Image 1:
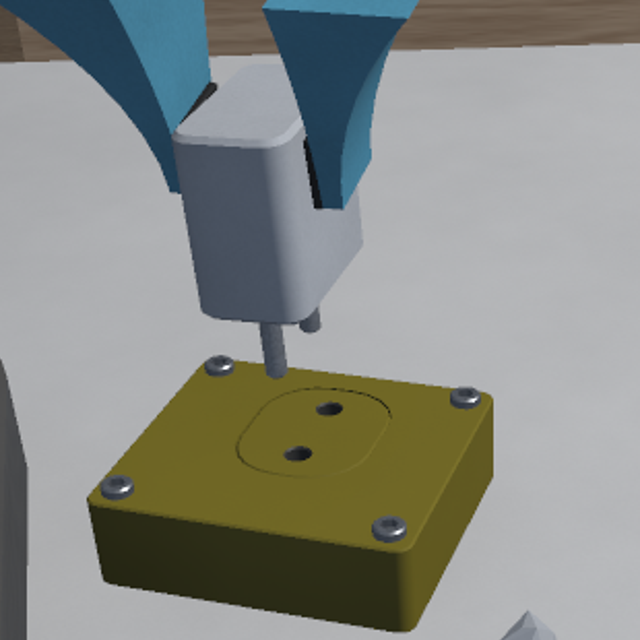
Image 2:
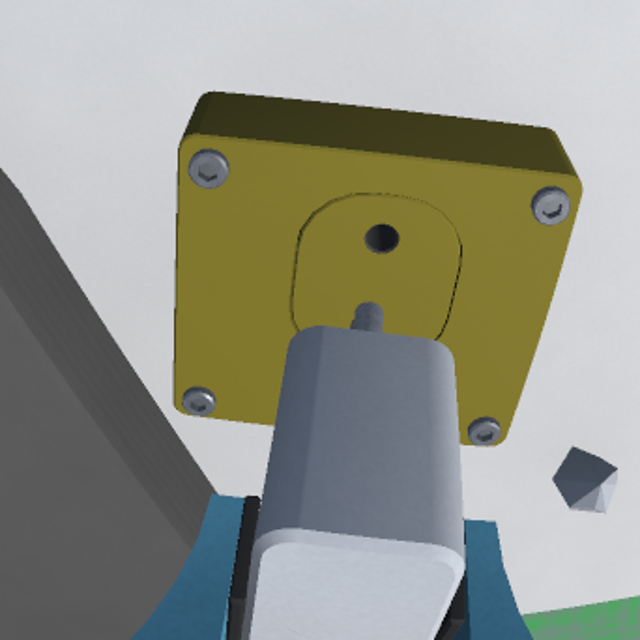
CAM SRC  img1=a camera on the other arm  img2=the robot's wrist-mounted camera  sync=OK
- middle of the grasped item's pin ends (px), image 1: (294, 351)
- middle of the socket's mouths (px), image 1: (313, 430)
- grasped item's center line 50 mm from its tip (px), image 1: (261, 106)
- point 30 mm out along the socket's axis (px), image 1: (302, 299)
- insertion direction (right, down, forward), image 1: [0.03, 0.77, 0.64]
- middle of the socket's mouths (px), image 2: (374, 284)
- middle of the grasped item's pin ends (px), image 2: (360, 358)
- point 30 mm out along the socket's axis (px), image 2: (375, 398)
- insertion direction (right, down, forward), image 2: [0.15, -0.48, 0.86]
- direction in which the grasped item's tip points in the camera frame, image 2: [0.18, -0.50, 0.85]
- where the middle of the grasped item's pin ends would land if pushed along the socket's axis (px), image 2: (360, 290)
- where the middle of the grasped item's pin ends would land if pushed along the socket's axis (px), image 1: (301, 432)
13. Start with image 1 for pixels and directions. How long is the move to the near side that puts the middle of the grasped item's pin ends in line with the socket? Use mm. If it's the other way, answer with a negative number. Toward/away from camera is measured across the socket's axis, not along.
-0.5
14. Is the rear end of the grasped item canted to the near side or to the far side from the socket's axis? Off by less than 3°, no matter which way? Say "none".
none
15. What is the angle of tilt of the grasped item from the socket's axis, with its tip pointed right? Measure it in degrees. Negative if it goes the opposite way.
+2
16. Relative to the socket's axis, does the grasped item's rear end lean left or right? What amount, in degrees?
left, 2°
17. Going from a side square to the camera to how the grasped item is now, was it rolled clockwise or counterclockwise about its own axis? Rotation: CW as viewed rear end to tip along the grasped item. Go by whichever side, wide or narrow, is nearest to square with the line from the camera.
clockwise
